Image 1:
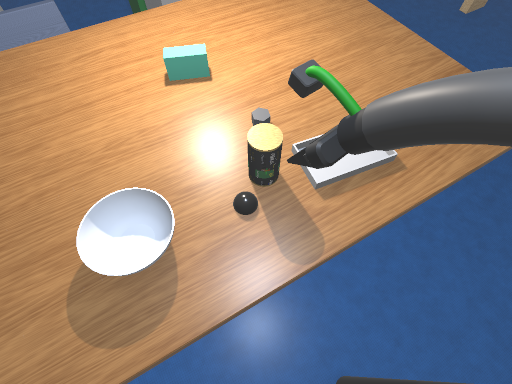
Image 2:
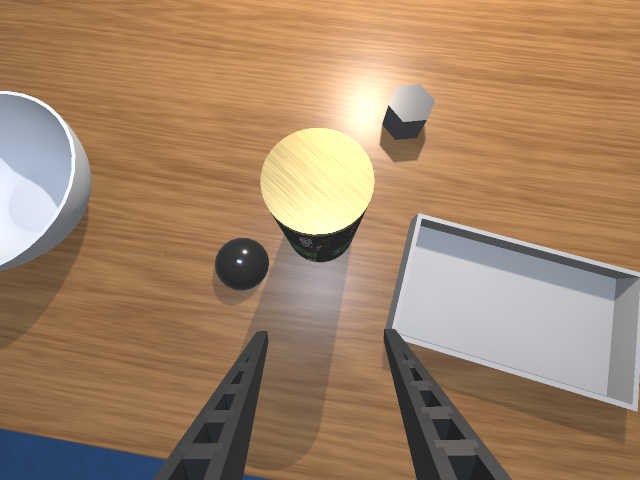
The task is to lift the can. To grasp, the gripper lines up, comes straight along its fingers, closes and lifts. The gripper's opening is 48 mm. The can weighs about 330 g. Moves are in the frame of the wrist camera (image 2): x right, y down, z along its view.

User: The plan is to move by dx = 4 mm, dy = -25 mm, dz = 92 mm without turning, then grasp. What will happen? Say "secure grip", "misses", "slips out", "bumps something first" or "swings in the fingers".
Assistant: misses

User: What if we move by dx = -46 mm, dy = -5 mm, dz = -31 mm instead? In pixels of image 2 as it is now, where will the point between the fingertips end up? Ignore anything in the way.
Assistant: [175, 354]

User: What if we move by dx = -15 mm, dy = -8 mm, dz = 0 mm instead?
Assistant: [288, 315]

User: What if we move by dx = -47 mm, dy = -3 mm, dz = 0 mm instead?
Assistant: [212, 329]

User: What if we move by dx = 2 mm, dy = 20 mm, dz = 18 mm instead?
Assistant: [329, 364]
